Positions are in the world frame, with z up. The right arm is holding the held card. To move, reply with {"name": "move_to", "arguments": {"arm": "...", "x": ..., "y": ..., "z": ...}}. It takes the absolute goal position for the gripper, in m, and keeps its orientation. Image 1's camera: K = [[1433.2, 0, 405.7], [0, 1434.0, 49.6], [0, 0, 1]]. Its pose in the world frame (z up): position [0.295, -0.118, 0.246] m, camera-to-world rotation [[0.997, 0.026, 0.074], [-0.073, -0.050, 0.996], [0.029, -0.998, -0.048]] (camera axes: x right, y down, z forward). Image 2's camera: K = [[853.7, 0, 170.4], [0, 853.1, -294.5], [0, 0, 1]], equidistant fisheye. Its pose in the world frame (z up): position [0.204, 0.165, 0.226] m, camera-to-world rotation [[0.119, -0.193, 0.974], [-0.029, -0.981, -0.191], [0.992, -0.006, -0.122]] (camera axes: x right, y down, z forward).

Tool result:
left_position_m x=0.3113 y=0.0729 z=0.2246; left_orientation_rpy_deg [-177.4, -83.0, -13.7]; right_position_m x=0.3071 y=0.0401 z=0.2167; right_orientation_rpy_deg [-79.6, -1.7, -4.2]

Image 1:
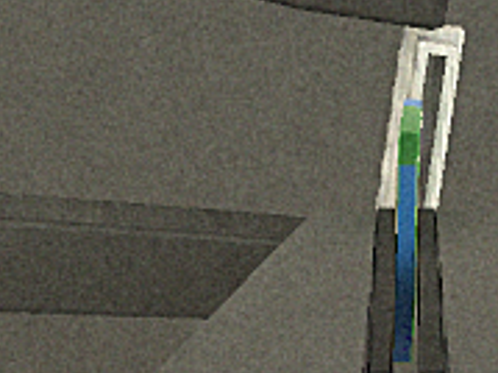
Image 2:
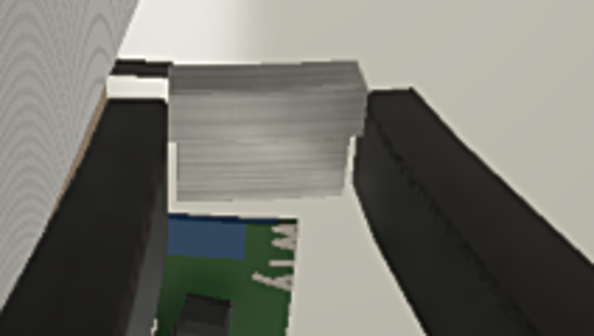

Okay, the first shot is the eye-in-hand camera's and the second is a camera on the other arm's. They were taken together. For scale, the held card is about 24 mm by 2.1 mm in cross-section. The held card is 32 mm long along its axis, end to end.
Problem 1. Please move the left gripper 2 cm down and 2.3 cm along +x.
{"name": "move_to", "arguments": {"arm": "left", "x": 0.3343, "y": 0.0729, "z": 0.2046}}
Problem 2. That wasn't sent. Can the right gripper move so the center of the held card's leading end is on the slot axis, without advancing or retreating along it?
{"name": "move_to", "arguments": {"arm": "right", "x": 0.3088, "y": 0.0399, "z": 0.2218}}
